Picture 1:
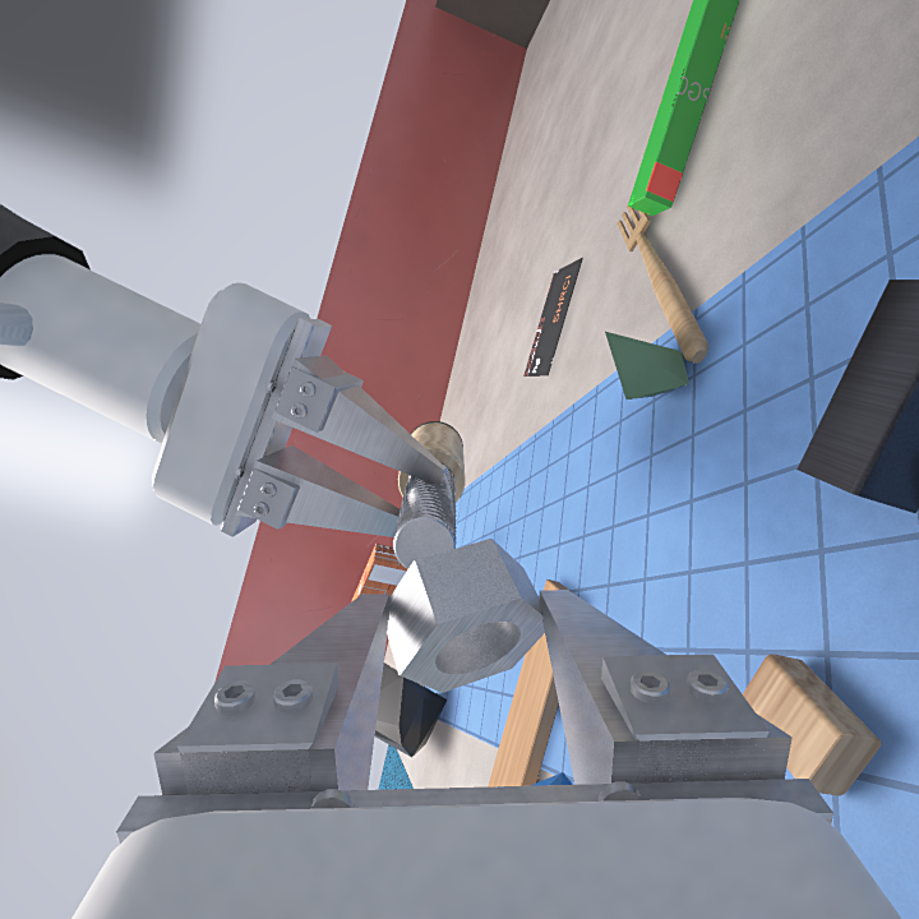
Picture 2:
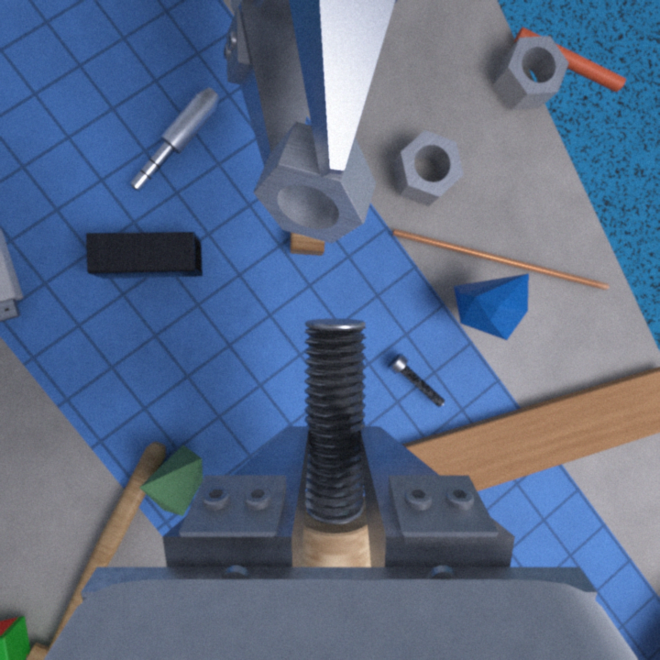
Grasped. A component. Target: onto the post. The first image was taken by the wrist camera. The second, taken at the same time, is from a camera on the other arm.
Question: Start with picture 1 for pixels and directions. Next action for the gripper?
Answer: Swing the component's rear end 20° to the left and 27° nearer to the camera, pivoting on its leading end. Move the component 8.7 mm to the left and 5.9 mm further from the camera. Then push it straight on.

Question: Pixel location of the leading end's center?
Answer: (454, 587)

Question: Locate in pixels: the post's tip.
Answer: (424, 546)

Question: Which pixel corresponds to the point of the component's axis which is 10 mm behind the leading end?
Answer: (468, 622)

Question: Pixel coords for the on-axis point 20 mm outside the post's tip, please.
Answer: (421, 577)

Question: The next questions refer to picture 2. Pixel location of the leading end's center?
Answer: (308, 208)

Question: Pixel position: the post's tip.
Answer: (335, 321)

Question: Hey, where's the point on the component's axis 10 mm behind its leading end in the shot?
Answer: (316, 184)

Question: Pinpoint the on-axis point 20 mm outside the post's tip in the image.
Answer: (335, 257)

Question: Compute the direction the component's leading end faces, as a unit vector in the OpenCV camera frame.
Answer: [-0.27, 0.89, -0.37]

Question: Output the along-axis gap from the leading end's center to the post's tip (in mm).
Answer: 35.6 mm

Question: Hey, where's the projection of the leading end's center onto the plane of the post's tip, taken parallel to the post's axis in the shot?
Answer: (308, 319)

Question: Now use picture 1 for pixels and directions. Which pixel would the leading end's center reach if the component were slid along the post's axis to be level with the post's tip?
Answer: (453, 530)

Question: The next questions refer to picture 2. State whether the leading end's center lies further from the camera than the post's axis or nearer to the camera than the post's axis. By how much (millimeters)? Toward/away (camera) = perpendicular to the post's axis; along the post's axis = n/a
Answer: further, 6.1 mm

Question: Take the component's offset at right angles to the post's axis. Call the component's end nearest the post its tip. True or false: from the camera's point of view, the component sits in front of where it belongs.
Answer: False
